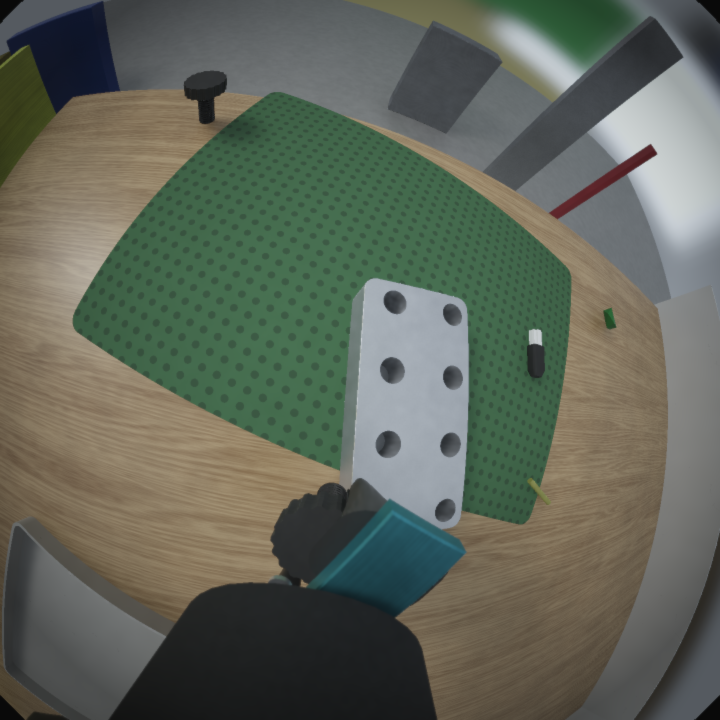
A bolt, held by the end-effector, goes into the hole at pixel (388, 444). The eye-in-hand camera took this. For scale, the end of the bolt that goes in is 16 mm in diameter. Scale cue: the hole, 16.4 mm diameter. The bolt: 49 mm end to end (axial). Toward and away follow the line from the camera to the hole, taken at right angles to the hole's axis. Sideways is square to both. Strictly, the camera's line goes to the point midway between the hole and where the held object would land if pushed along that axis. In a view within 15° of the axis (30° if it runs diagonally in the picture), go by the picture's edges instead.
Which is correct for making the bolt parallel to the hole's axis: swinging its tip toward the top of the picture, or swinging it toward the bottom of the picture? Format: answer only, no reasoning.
down
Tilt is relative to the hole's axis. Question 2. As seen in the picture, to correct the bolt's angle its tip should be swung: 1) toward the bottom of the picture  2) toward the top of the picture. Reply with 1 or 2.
1
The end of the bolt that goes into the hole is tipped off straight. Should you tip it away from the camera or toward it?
toward
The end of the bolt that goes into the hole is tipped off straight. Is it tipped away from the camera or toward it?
away
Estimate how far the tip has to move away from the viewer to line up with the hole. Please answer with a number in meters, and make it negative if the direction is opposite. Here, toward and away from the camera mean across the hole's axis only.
0.0201
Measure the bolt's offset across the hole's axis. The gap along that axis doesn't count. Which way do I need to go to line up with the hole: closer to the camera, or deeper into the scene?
Deeper into the scene.
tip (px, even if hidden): (332, 495)
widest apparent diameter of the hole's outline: 28 px
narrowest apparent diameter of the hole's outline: 25 px
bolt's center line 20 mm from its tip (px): (328, 513)
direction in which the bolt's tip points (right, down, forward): [0.00, 0.00, 1.00]
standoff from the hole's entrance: 0.0140 m
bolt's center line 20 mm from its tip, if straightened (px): (342, 506)
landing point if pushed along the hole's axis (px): (326, 489)
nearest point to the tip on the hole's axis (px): (398, 446)
